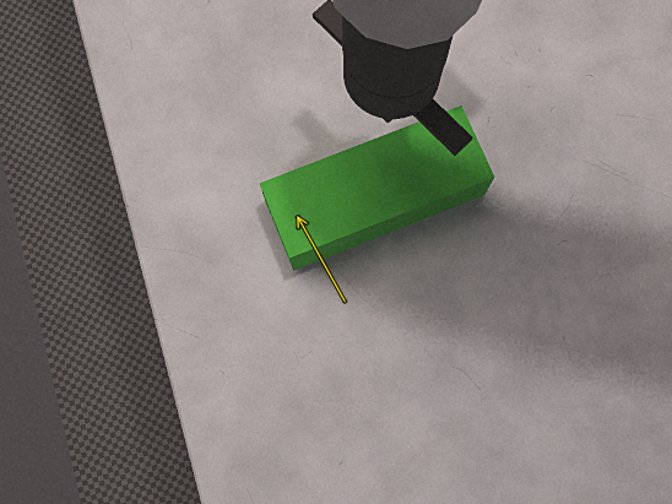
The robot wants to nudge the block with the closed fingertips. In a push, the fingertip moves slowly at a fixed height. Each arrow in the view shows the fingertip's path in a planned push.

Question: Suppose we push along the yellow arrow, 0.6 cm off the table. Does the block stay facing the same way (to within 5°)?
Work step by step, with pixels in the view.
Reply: The push goes from [345, 301] to [297, 217].
In the view, it goes mostly up.
The center of mass is at [376, 189]. Projected to the push's height, it's at [375, 195].
The push's line passes left of the center of mass.
Pushing up, left of the center of mass, turns it clockwise.
Answer: No
